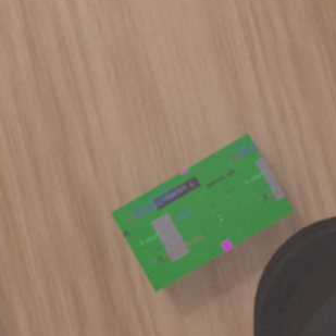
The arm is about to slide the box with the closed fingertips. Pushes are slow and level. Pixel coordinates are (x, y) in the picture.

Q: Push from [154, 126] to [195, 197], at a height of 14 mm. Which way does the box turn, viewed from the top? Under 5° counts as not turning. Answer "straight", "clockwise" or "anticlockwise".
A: straight
